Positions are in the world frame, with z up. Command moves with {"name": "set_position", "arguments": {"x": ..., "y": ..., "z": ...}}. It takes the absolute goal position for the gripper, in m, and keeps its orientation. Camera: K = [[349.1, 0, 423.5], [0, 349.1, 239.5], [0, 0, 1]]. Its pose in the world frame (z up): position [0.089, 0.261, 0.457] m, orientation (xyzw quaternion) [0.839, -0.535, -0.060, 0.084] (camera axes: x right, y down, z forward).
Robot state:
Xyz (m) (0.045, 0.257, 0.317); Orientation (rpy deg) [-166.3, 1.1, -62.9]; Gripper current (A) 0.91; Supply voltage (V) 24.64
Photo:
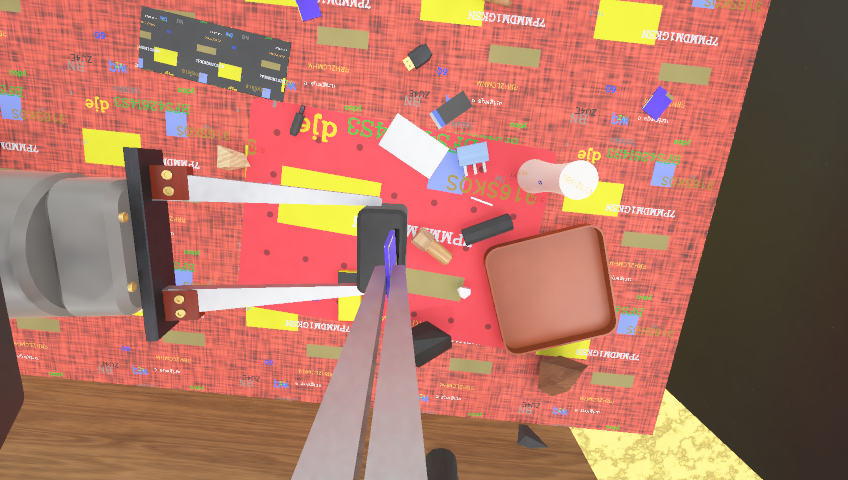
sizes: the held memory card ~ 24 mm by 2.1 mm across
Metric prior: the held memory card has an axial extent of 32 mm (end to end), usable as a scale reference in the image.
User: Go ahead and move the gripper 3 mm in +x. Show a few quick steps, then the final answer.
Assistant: Now at (0.045, 0.257, 0.317)
Move by (0.003, 0.000, 0.000)
x: 0.045 + 0.003 = 0.048
y: 0.257 + 0.000 = 0.257
z: 0.317 + 0.000 = 0.317
Final answer: {"name": "set_position", "arguments": {"x": 0.048, "y": 0.257, "z": 0.317}}
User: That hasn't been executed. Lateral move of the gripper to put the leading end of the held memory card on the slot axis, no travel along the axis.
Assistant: {"name": "set_position", "arguments": {"x": 0.042, "y": 0.256, "z": 0.317}}
